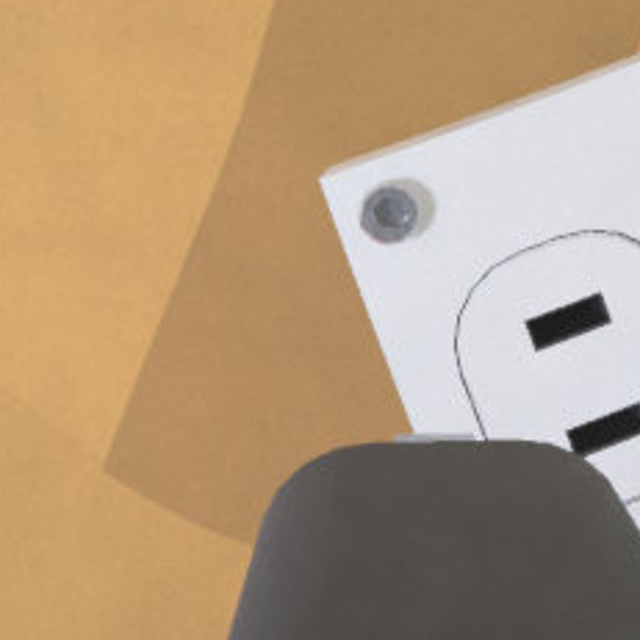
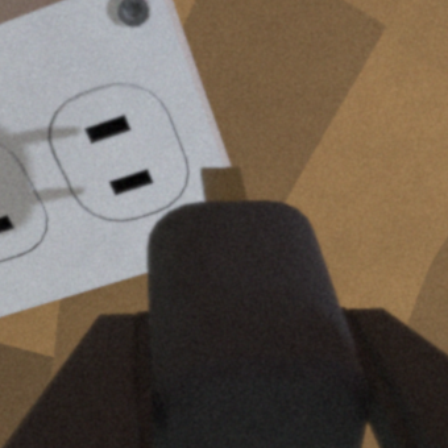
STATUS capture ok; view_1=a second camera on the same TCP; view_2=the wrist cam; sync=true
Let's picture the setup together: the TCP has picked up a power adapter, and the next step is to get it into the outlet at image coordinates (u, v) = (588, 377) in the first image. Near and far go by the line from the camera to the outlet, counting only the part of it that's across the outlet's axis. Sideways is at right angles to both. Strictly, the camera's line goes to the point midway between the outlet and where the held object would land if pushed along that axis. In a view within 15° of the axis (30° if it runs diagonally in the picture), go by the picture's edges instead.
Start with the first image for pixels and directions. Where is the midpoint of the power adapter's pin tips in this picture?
(434, 513)

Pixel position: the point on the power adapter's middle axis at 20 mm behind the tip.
(447, 615)

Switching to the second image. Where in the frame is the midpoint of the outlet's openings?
(119, 156)

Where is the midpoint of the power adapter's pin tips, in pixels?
(218, 203)

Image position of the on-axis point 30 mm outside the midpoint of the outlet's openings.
(117, 245)

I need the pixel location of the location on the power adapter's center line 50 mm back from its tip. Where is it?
(260, 441)

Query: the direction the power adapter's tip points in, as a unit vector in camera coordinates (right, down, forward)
[-0.02, -0.56, 0.83]

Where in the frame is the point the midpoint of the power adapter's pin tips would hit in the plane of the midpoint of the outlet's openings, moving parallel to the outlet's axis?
(205, 132)

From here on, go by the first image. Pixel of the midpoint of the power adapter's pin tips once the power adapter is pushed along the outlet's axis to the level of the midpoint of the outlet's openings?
(423, 428)

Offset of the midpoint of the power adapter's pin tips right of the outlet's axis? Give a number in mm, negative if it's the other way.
-17

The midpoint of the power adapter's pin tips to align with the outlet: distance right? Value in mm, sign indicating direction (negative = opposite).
17

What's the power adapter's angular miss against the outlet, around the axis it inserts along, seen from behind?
19.4 degrees clockwise

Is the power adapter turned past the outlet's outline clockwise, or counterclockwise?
clockwise

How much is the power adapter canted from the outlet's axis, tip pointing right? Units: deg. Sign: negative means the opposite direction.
0.0

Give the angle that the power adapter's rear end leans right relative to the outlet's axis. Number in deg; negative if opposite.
0.0
